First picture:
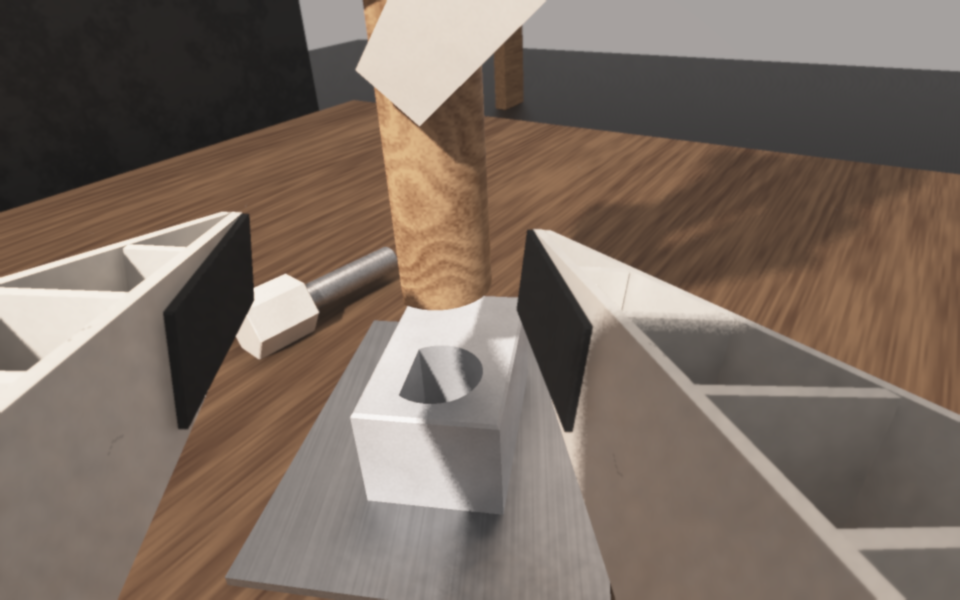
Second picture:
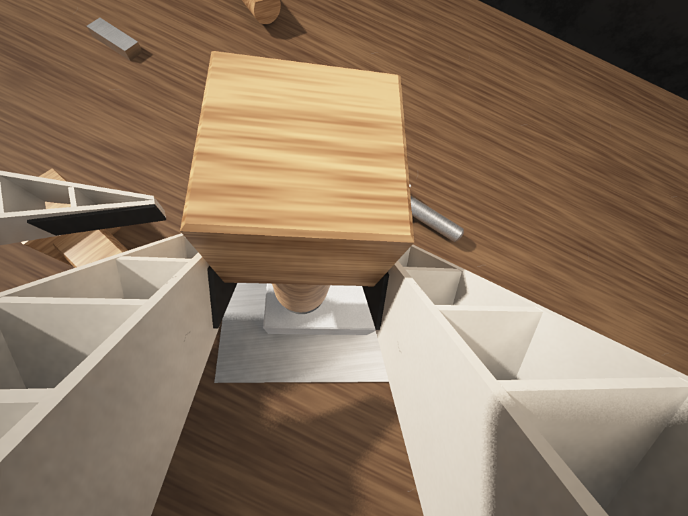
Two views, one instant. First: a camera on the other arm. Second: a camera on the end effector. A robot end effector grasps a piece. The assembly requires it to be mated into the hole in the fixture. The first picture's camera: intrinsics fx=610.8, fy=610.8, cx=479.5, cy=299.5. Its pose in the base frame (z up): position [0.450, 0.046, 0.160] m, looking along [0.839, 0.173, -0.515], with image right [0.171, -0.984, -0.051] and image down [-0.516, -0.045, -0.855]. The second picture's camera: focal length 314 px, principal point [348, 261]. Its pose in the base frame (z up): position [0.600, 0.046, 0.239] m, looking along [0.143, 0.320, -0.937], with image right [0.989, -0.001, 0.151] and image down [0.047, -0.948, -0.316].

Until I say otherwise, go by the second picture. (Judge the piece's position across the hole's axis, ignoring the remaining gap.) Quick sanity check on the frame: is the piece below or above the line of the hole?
Below
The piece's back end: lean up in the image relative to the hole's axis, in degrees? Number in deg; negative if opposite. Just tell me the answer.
0
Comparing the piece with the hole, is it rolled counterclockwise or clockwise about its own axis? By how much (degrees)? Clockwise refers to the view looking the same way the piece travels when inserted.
counterclockwise, 1°
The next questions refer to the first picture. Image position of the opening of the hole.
[435, 372]
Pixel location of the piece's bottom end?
[442, 284]
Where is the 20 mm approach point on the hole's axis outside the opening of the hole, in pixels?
[430, 320]
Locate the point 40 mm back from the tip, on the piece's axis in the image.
[429, 148]
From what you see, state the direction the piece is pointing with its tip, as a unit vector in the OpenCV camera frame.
[0.05, 0.86, 0.52]
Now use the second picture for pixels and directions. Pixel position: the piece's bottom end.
[301, 285]
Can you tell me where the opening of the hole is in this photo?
[302, 290]
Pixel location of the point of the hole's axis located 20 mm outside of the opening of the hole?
[302, 282]
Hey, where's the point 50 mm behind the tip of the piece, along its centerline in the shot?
[302, 253]
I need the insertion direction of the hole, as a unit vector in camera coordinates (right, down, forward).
[-0.15, 0.32, 0.94]
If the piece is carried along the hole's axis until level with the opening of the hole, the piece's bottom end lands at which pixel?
[301, 298]
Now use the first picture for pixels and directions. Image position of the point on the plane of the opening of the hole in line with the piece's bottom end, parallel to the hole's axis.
[450, 374]
